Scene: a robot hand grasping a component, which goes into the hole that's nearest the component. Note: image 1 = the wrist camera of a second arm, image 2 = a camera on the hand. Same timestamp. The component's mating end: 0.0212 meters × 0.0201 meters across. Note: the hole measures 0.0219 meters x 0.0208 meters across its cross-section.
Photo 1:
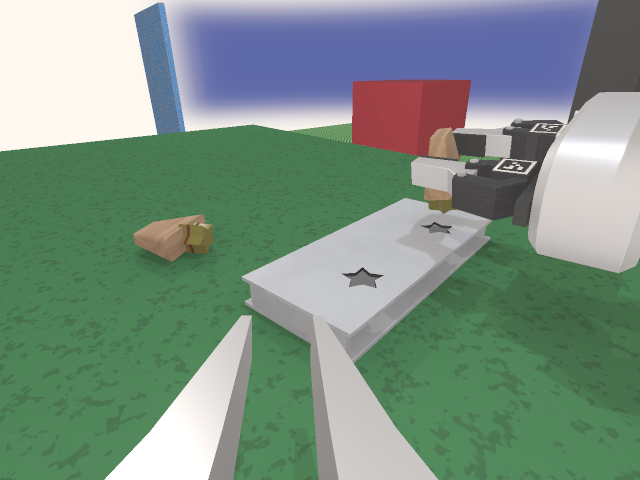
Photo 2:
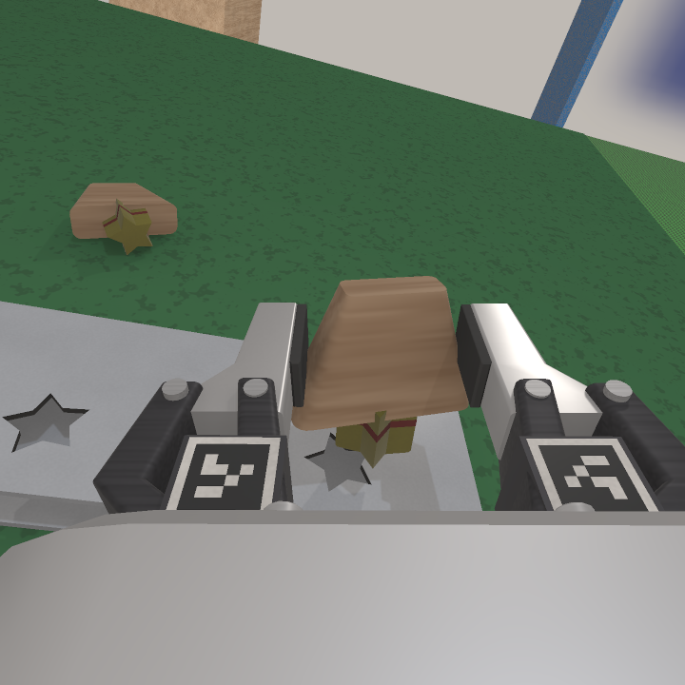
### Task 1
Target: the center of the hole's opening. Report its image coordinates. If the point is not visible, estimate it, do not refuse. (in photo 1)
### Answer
[437, 228]
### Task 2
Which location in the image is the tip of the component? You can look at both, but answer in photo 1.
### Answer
[446, 207]
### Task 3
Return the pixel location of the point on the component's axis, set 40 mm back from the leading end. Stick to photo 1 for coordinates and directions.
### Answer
[442, 147]
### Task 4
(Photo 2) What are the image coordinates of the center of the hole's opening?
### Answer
[341, 461]
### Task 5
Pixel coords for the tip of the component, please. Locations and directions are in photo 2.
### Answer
[372, 441]
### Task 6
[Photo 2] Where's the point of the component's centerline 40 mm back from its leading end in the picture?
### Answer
[388, 319]
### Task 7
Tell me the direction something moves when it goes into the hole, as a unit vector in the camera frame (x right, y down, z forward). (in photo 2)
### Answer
[-0.21, 0.75, 0.62]
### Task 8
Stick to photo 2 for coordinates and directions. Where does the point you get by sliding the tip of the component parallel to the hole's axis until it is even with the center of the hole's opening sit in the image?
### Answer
[362, 468]
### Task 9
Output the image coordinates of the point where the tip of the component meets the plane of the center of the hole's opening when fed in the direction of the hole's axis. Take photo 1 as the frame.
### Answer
[443, 225]
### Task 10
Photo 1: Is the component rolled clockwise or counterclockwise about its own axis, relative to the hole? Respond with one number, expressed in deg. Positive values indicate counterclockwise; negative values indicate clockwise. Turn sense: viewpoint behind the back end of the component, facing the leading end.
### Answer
+14
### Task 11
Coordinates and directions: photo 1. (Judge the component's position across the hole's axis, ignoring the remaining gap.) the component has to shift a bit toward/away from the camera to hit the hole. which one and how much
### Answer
toward, 5.4 mm
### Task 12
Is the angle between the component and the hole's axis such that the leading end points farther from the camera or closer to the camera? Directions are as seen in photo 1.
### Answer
farther
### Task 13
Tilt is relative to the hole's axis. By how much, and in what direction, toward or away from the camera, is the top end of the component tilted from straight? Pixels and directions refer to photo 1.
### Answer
4° toward the camera
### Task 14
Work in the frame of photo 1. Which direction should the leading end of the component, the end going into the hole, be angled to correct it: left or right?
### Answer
left
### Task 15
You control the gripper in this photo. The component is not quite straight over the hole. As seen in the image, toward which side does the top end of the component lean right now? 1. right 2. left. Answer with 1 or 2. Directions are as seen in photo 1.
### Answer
2
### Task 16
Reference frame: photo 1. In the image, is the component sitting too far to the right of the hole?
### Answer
Yes
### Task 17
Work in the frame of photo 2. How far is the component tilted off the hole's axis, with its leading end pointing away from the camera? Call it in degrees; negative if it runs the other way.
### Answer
-5
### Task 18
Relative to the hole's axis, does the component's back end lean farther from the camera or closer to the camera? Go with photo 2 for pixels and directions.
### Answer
farther
